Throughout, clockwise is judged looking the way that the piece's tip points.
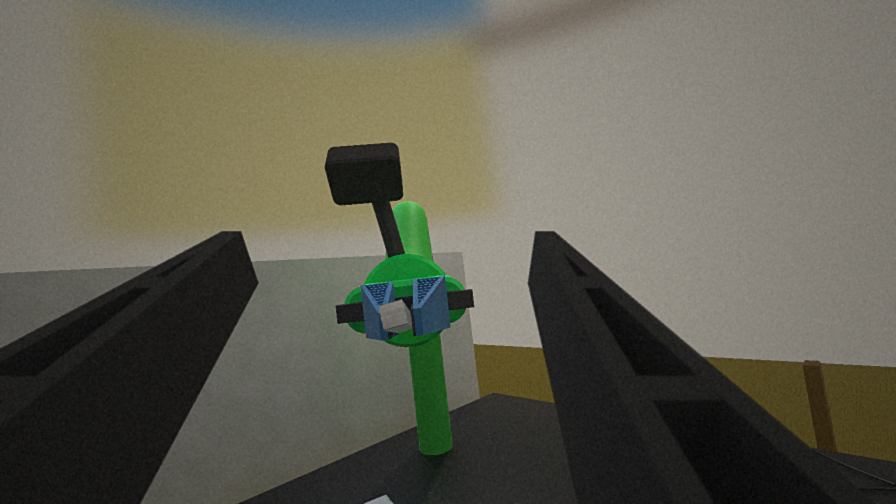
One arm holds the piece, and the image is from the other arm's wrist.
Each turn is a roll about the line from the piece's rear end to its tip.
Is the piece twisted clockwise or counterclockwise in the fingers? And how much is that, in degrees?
Clockwise, 9 degrees
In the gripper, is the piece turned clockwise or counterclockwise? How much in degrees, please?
Clockwise, 9 degrees
